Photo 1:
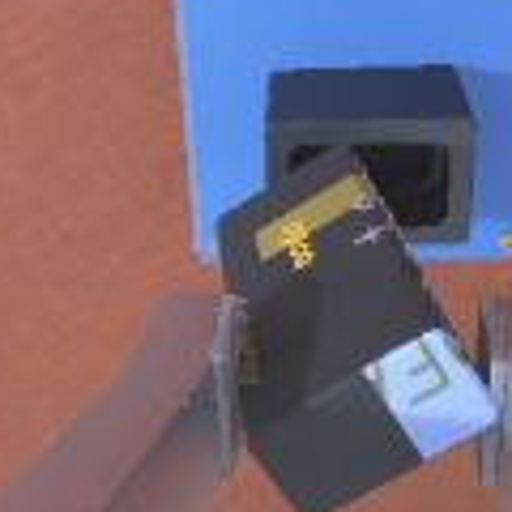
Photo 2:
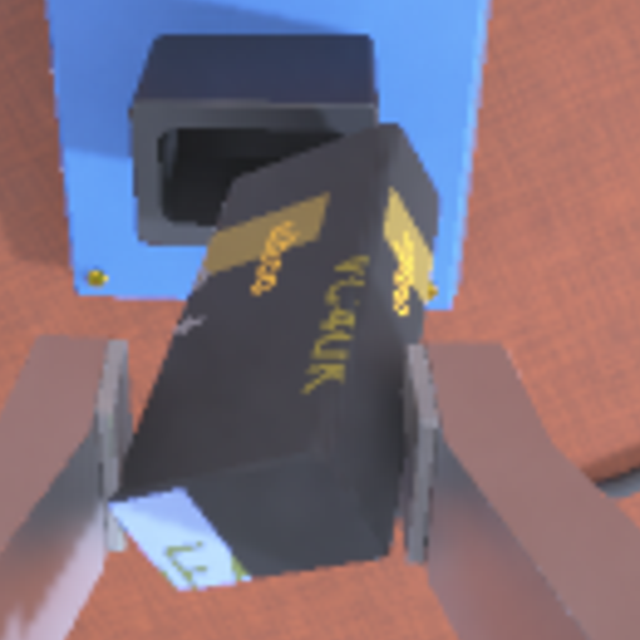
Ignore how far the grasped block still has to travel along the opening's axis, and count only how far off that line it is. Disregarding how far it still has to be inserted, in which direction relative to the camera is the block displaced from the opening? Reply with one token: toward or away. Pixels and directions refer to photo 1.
away

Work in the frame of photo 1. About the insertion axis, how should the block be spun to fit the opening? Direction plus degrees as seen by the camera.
CW 28.9°

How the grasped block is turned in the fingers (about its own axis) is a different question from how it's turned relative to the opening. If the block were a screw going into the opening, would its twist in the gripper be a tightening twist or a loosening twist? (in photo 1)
It would be a loosening twist of 29.6 degrees.

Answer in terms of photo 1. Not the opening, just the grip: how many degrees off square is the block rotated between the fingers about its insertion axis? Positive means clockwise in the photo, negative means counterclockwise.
-29.6°

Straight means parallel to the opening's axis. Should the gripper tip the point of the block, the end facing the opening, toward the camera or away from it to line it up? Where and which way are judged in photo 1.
Toward the camera

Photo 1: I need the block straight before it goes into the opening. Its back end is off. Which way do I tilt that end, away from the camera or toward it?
Away from the camera.

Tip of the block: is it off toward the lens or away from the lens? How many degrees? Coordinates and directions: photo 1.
Away from the lens, 4.4°

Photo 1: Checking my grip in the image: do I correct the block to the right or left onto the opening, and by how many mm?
Right, 14 mm

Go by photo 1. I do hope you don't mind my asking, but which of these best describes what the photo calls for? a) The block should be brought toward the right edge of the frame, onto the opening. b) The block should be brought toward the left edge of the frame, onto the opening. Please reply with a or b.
a

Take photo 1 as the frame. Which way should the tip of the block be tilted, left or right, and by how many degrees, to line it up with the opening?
Right, 8.4 degrees

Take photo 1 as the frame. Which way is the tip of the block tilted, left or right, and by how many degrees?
Left, 8.4 degrees

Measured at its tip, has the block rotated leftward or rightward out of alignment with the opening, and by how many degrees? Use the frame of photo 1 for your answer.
Leftward, 8.4°
